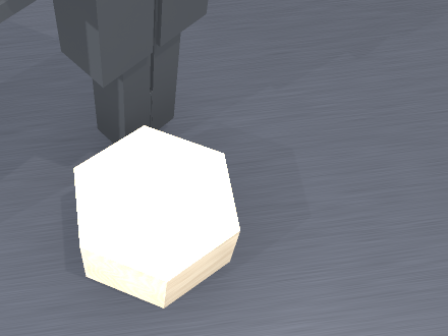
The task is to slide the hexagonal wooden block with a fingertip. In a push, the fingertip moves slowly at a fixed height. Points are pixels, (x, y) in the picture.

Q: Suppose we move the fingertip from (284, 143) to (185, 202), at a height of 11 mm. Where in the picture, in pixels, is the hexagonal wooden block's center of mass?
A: (153, 216)

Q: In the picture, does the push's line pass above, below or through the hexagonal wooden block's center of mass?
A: Through it

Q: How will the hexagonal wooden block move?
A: It slides along with almost no turn.
